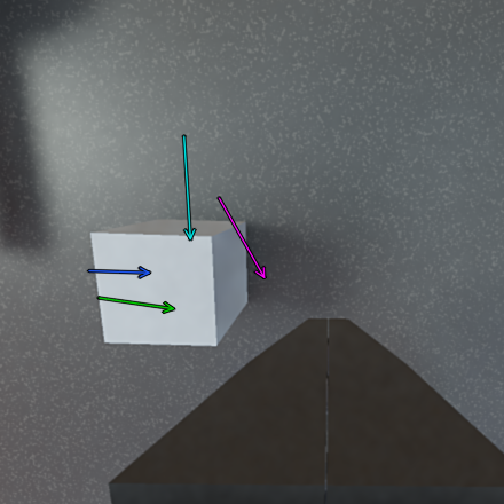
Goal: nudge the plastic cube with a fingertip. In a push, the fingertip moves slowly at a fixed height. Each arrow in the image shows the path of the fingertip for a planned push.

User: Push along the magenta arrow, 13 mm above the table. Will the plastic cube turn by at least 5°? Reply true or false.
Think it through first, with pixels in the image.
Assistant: The push goes from (219, 198) to (264, 277).
In the image, it goes mostly down.
The center of mass is at (184, 274). Projected to the push's height, it's at (195, 267).
The push's line passes right of the center of mass.
Pushing down, right of the center of mass, turns it clockwise.
Answer: true
